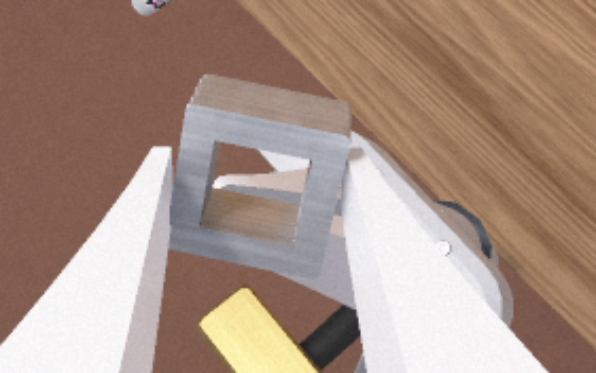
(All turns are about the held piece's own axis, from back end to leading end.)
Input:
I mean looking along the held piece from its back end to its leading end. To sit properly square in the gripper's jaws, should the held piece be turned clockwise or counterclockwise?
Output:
counterclockwise
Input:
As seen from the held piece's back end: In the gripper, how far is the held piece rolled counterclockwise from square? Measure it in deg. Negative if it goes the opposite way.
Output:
-10
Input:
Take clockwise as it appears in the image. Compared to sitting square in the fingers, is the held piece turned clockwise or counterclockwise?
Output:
clockwise
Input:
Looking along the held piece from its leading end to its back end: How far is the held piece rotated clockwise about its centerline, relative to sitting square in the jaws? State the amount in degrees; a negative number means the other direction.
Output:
-10
